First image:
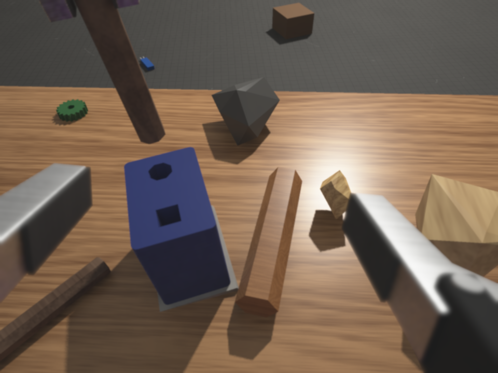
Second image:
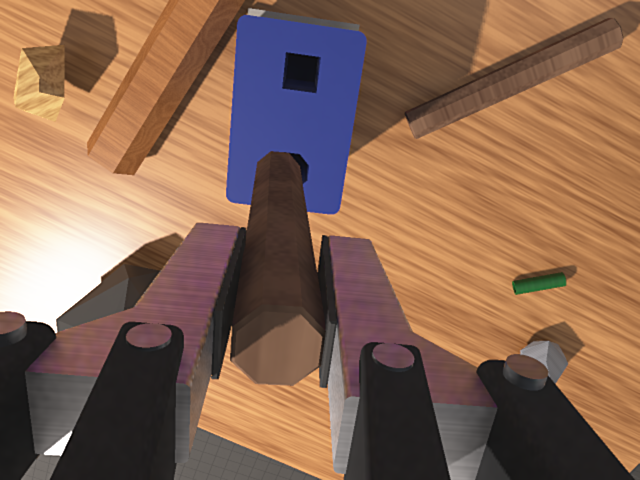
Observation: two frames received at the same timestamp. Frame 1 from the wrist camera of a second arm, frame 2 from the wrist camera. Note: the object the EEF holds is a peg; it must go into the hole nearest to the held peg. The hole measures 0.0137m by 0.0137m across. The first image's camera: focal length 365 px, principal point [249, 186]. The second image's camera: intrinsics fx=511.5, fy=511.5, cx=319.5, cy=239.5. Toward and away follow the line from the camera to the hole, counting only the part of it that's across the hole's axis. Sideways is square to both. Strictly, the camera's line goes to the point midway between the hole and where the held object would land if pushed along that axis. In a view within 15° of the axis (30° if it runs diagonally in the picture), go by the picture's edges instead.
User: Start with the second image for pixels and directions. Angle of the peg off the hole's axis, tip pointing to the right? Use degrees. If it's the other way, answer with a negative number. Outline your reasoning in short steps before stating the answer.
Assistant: Tip at [277, 172]
50 mm back along its center line: [277, 231]
If it were straight, that would be at [266, 233]
The difference has a component of 11.9 px to the right
At about 4.64 px/mm, that's 11.9 / 4.64 = 2.6 mm
Its back end leans asin(2.6 / 50) = 3° that way, so its tip points to the left
Final answer: -3

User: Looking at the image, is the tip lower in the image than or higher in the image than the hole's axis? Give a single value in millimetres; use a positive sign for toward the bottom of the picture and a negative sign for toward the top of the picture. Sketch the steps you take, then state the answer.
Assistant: Tip at [277, 172], hole at [290, 171]
Gap along the axis ≈ 32.0 mm
Pushed straight in, it lands at [282, 148]
Its miss has a component of 22.4 px toward the top of the picture
Scale that way ≈ 2.68 px/mm
Offset = 22.4 / 2.68 = 8.4 mm
Final answer: -8.4
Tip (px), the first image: [152, 135]
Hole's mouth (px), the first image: [160, 171]
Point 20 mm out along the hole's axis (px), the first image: [150, 145]
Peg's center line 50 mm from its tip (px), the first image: [113, 44]
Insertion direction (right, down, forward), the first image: [0.08, 0.67, 0.74]
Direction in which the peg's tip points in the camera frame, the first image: [0.12, 0.65, 0.75]
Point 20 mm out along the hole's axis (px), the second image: [288, 186]
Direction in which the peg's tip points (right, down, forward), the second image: [-0.08, -0.38, 0.92]
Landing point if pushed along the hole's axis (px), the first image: [168, 178]

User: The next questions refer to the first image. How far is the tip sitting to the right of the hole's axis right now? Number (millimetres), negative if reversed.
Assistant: 2.9

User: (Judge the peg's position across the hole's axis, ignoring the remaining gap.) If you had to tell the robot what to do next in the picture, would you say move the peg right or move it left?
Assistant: I'd say move it left.

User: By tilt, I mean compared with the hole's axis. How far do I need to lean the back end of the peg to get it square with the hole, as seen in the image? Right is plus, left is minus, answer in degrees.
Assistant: 3°

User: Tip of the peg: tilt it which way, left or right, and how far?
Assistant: 3° to the left
